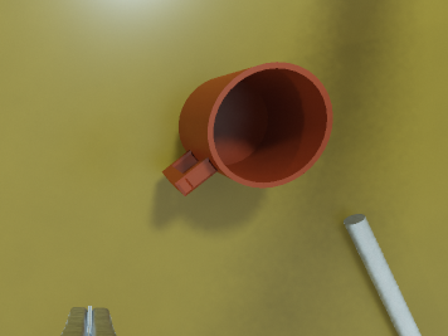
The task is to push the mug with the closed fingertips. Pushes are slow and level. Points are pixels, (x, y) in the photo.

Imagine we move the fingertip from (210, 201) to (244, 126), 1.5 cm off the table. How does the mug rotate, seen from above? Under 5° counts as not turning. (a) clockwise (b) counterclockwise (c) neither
b
